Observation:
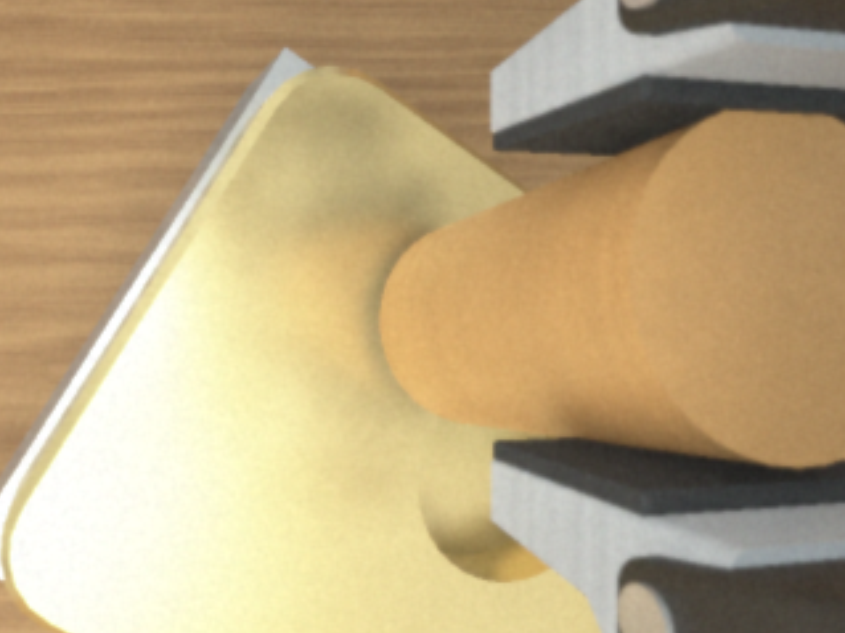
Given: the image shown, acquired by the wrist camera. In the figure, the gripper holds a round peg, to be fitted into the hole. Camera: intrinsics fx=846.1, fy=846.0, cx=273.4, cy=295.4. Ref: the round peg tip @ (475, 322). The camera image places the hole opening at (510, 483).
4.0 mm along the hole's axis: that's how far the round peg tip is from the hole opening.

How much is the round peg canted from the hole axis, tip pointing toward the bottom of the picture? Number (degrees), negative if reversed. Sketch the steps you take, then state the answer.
Tip at (475, 322)
30 mm back along its center line: (619, 304)
If it were straight, that would be at (623, 332)
The difference has a component of 26.5 px toward the top of the picture
At about 10.63 px/mm, that's 26.5 / 10.63 = 2.5 mm
Its tail end leans asin(2.5 / 30) = 5° that way, so its tip points toward the bottom of the picture
Answer: 5
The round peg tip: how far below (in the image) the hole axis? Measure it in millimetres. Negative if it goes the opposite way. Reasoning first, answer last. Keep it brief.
Tip at (475, 322), hole at (510, 483)
Gap along the axis ≈ 4.0 mm
Pushed straight in, it lands at (461, 321)
Its miss has a component of 144.2 px toward the top of the picture
Scale that way ≈ 7.5 px/mm
Offset = 144.2 / 7.5 = 19.2 mm
Answer: -19.2
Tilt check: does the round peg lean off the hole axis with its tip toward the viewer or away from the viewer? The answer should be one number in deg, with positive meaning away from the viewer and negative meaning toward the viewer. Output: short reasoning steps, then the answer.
Tip at (475, 322)
30 mm back along its center line: (619, 304)
If it were straight, that would be at (623, 332)
The difference has a component of 10.2 px toward the viewer
At about 9.49 px/mm, that's 10.2 / 9.49 = 1.1 mm
Its tail end leans asin(1.1 / 30) = 2° that way, so its tip points away from the viewer
Answer: 2
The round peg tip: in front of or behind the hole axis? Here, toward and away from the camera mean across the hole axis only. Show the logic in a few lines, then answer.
Tip at (475, 322), hole at (510, 483)
Gap along the axis ≈ 4.0 mm
Pushed straight in, it lands at (461, 321)
Its miss has a component of 85.5 px toward the viewer
Scale that way ≈ 6.85 px/mm
Offset = 85.5 / 6.85 = 12.5 mm
Answer: in front
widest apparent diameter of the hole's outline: 198 px
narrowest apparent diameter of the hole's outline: 177 px
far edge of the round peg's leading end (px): (564, 347)
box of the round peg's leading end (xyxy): [380, 223, 566, 423]
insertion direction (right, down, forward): [-0.23, 0.00, 0.97]
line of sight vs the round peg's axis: 26°
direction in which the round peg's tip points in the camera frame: [-0.21, 0.09, 0.97]
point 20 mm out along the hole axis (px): (600, 522)
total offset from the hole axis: 22.9 mm
